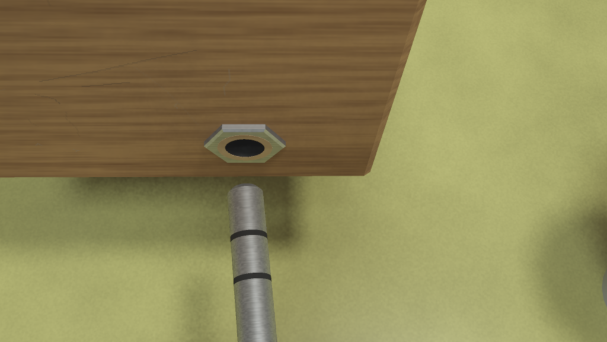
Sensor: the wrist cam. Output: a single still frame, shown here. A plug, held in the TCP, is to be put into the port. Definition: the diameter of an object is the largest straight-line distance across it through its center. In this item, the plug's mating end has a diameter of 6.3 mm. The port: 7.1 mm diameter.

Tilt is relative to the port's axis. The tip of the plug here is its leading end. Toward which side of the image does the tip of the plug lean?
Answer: Left
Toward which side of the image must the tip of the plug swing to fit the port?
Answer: Right
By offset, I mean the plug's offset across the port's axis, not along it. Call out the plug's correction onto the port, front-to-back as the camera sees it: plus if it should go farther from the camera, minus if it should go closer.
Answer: -2.8 mm
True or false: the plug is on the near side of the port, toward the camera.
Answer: False
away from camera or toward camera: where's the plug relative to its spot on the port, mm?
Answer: away from camera, 2.8 mm
